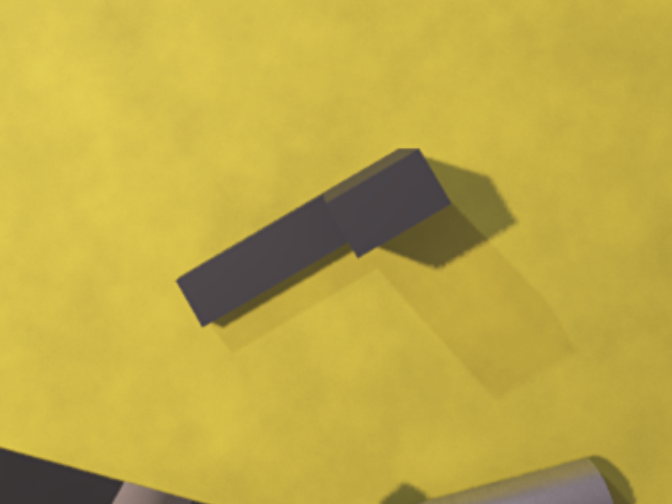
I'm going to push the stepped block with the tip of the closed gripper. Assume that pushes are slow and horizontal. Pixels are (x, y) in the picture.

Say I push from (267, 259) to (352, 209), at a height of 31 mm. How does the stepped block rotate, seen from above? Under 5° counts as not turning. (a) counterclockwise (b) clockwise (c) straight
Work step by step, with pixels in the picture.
In the picture, it goes mostly right.
The center of mass is at (346, 215).
The push's line passes through the center of mass.
Pushing right, through the center of mass, slides it with almost no turn.
Answer: c
